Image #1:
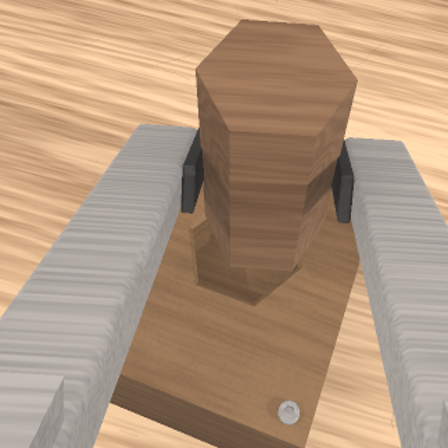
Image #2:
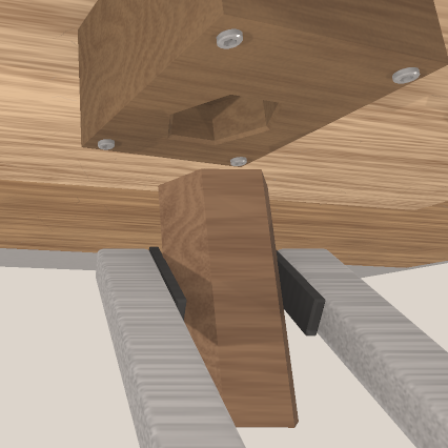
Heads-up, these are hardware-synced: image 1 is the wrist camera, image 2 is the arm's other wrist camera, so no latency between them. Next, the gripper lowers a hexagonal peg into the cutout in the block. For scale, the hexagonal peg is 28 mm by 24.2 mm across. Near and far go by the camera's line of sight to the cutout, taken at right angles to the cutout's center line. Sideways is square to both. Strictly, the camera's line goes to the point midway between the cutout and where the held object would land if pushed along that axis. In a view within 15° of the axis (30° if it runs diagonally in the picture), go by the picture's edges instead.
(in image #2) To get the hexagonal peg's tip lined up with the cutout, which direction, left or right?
right
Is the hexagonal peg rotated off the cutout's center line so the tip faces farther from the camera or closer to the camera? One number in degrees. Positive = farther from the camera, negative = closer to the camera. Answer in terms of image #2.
0
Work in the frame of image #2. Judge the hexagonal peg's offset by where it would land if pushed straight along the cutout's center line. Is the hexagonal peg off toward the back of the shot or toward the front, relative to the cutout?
Toward the front
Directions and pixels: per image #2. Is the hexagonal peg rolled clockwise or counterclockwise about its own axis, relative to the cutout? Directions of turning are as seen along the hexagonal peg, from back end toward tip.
counterclockwise
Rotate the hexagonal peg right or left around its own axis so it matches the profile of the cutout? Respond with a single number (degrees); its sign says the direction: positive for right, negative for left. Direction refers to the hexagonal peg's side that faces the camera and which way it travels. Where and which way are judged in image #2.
17
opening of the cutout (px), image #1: (244, 246)
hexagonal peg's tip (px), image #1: (264, 219)
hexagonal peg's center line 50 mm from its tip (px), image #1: (275, 93)
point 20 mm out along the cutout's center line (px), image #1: (245, 210)
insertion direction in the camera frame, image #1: [-0.05, 0.63, 0.78]
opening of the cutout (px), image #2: (221, 122)
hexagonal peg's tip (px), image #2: (212, 186)
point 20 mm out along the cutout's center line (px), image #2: (229, 194)
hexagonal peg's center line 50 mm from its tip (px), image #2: (233, 394)
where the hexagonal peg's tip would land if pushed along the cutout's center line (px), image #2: (205, 120)
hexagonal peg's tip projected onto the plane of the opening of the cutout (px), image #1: (262, 251)
